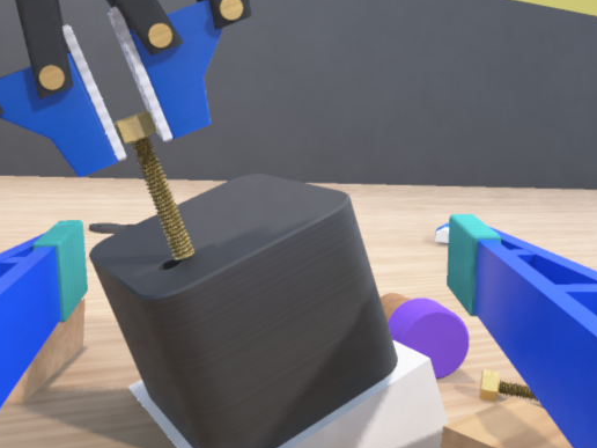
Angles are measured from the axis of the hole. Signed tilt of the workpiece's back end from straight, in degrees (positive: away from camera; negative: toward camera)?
+8°
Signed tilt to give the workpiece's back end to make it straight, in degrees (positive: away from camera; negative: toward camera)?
-8°
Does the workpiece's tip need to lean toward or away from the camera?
It needs to lean away from the camera.
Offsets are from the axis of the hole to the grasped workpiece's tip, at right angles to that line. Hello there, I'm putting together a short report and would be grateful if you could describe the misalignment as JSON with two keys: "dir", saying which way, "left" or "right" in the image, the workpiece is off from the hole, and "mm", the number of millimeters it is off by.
{"dir": "right", "mm": 3.6}
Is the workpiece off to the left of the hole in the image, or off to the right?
It's off to the right.
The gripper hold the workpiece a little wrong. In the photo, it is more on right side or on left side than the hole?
Right side
